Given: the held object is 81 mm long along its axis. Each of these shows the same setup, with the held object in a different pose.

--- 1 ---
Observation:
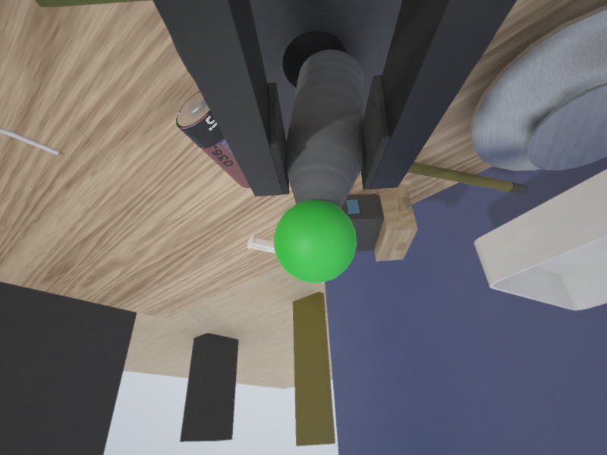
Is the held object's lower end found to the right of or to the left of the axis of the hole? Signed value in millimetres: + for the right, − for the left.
+5.1

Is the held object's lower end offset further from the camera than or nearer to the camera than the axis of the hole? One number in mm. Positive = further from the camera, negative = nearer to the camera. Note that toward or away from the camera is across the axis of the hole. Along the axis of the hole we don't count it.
+3.5

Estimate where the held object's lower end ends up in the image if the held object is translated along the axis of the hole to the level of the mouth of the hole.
(329, 70)

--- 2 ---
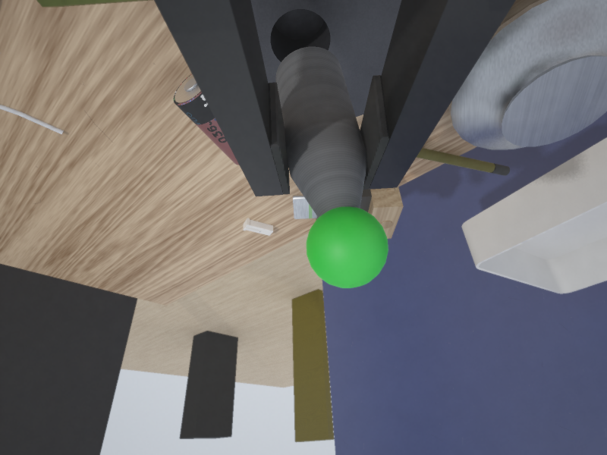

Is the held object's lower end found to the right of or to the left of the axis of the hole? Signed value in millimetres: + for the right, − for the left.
+2.1

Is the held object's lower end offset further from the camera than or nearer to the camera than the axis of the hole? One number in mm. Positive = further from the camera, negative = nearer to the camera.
-0.7

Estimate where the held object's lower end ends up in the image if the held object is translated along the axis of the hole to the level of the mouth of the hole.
(305, 39)

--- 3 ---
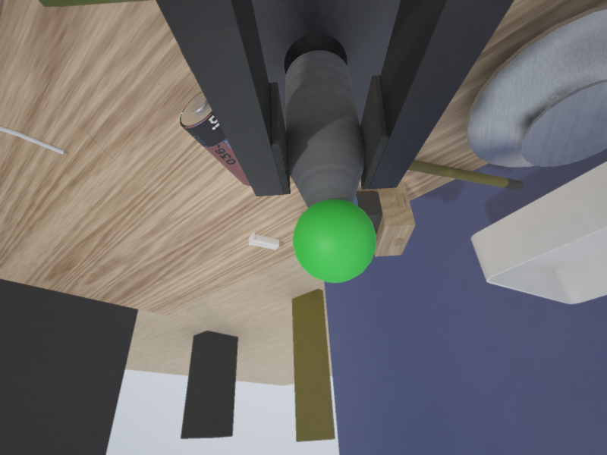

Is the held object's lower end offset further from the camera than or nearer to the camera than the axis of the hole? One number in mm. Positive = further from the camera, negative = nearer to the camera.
+0.2

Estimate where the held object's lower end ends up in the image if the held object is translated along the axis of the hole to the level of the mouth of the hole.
(315, 65)

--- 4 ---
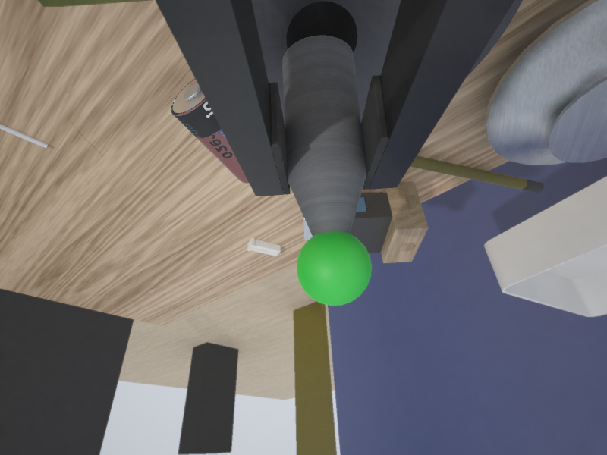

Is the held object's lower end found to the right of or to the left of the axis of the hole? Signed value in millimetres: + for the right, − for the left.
-2.3

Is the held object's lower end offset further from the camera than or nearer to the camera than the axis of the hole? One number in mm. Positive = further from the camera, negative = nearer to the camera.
+2.6

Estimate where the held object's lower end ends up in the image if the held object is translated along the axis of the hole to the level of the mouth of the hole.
(316, 49)

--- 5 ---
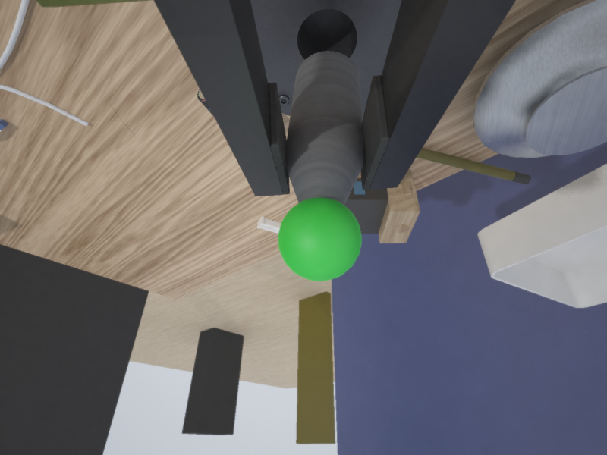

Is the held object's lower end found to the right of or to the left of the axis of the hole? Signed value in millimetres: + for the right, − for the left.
-0.5

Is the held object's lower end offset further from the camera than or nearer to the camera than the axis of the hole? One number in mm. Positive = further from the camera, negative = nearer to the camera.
+2.0

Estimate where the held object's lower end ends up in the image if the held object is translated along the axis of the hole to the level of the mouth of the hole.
(326, 45)

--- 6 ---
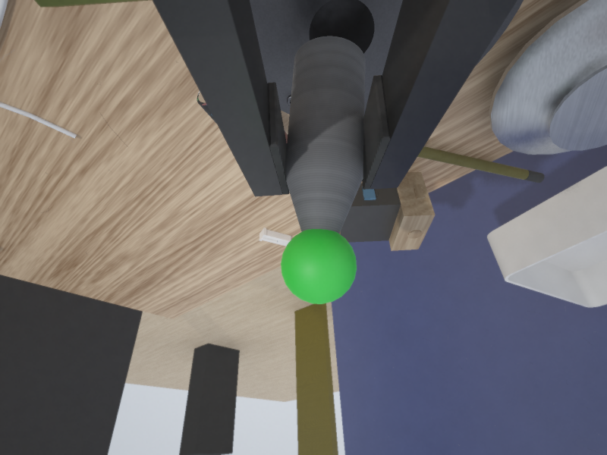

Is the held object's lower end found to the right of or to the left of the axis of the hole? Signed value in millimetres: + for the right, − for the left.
-6.1

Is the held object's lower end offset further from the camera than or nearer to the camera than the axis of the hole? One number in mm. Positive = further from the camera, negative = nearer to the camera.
-1.6

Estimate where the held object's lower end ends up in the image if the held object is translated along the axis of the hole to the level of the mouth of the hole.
(325, 33)

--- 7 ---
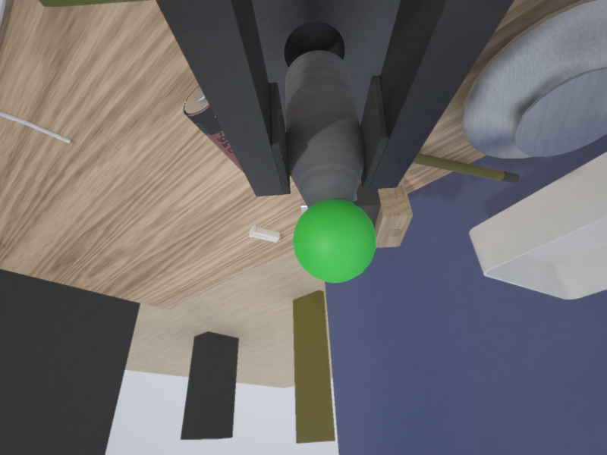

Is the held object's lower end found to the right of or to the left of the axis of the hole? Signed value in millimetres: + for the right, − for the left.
0.0

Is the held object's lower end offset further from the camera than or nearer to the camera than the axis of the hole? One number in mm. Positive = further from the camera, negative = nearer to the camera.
0.0

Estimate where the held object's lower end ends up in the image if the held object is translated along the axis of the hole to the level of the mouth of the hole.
(314, 53)

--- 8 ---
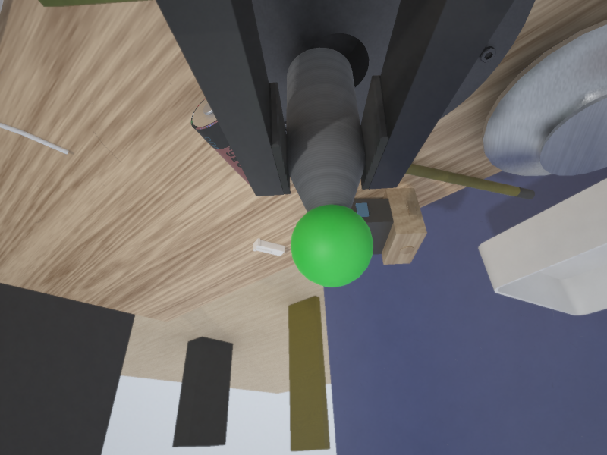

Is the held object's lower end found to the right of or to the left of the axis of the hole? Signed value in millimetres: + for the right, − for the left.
-6.8

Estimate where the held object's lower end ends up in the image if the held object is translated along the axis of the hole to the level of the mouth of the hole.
(318, 69)
